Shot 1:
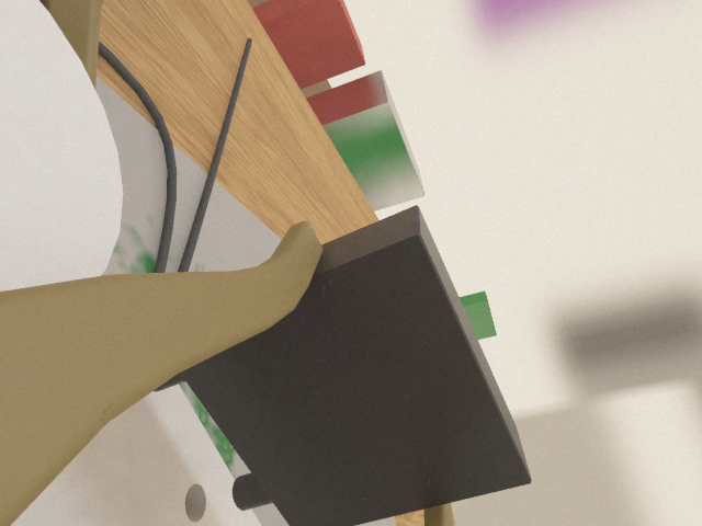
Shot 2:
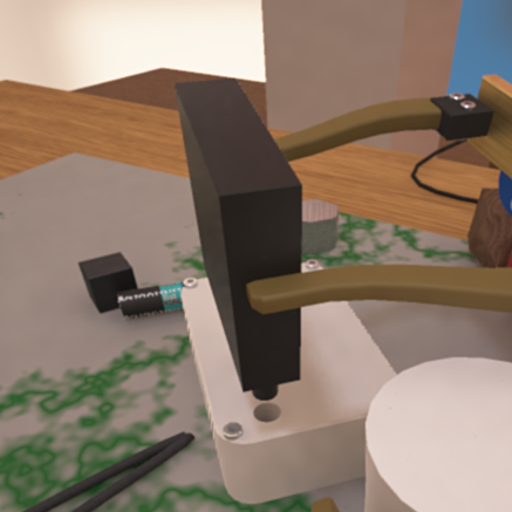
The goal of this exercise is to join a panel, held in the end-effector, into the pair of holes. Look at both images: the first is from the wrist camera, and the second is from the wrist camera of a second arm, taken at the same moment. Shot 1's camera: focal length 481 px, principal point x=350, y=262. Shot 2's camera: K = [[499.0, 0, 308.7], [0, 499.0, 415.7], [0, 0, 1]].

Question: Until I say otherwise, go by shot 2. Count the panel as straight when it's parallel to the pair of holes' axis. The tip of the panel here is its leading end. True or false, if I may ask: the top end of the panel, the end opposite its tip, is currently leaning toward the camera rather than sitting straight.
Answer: True

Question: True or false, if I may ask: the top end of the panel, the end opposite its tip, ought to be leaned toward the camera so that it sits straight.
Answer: False
